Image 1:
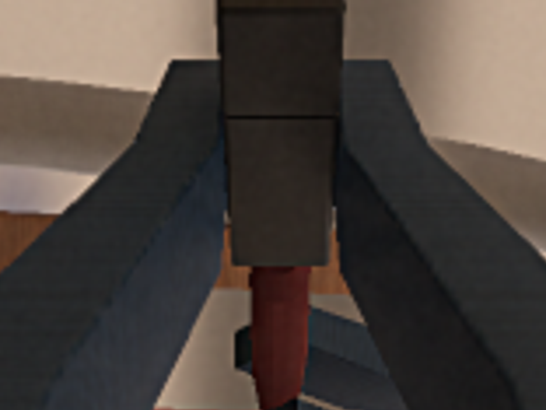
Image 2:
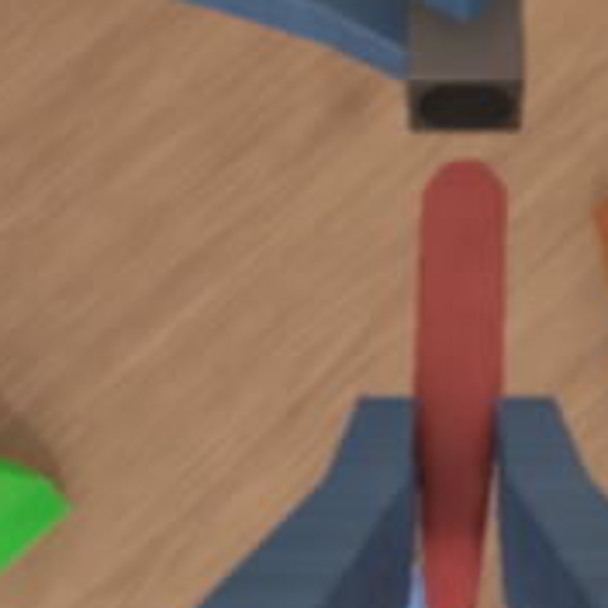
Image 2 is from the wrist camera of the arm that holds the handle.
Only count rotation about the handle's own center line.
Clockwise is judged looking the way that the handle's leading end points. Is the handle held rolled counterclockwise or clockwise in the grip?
counterclockwise
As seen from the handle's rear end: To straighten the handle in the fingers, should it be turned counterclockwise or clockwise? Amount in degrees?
clockwise, 9.4 degrees
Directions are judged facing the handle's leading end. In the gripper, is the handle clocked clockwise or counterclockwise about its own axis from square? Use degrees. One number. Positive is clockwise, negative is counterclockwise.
9.4
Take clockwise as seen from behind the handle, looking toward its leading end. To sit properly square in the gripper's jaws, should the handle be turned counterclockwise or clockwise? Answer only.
clockwise
